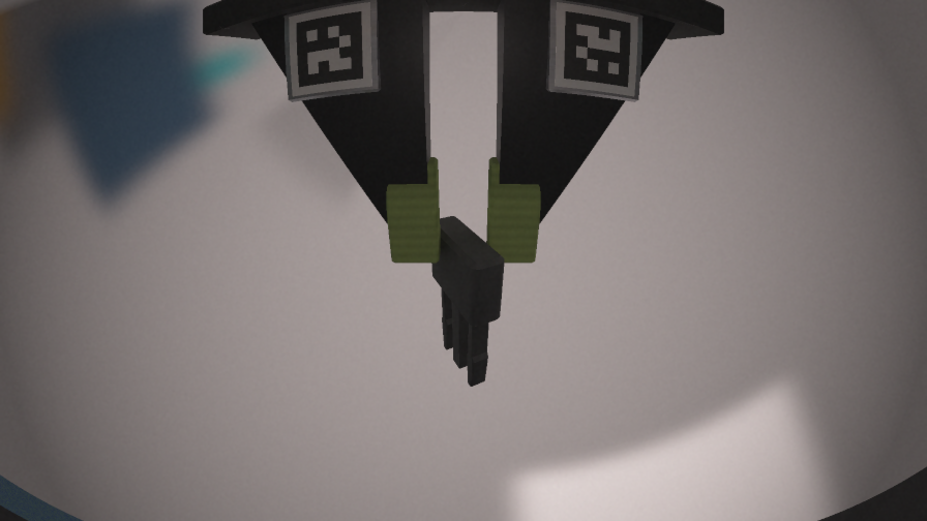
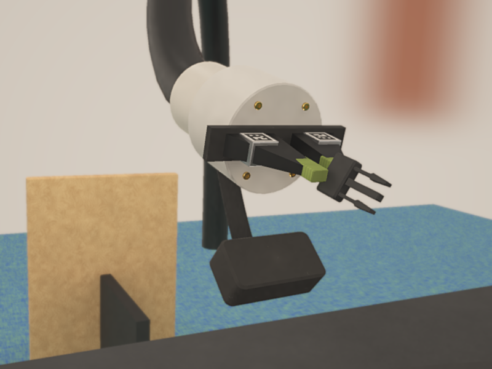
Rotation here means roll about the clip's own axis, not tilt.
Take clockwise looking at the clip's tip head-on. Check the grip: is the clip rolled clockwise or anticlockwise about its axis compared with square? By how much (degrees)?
27° clockwise

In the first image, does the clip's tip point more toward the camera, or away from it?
away

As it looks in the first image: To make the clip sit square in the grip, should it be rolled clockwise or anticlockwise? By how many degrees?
27° clockwise

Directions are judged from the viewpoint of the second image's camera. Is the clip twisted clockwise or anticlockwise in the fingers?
clockwise

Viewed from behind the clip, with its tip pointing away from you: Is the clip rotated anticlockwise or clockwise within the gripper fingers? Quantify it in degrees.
27° anticlockwise
